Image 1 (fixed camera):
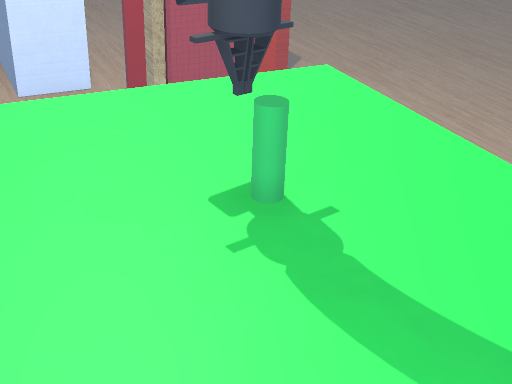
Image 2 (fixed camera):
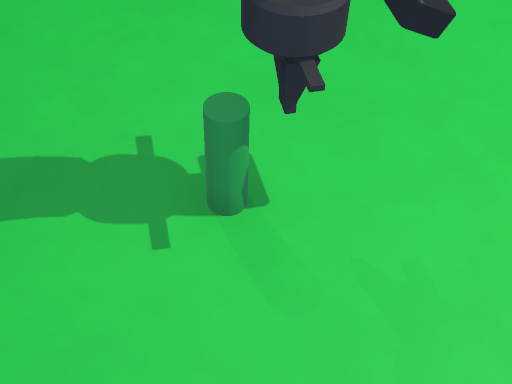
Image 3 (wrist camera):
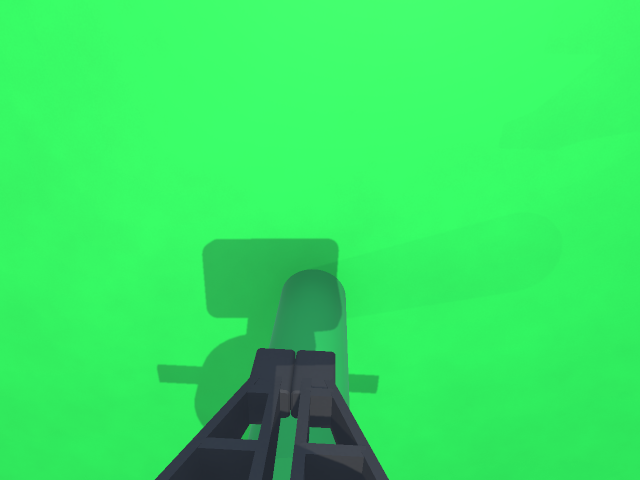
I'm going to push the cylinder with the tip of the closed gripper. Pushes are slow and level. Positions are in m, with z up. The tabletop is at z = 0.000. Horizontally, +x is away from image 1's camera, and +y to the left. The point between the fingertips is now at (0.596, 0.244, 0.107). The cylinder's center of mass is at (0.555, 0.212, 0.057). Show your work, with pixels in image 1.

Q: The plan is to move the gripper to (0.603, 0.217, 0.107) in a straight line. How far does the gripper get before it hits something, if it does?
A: Path of the gripper's tip: (242, 93) to (266, 91)
Height above the table: 0.107 m to 0.107 m
Nothing is in the way.
Answer: All the way
